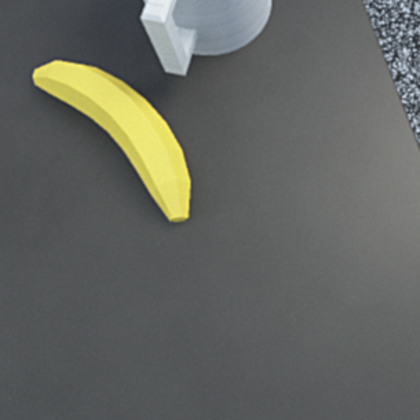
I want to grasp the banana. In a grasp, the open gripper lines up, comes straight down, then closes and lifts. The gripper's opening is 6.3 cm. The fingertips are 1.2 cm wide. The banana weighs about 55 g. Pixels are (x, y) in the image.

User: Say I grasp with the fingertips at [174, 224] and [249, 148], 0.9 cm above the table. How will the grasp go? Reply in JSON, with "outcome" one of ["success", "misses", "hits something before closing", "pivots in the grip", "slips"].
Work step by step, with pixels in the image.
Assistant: Way in: clear.
The fingers overlap it by 0.4 cm from their tips.
They meet a corner or a slope.
That's too steep for friction to hold.
Answer: {"outcome": "slips"}
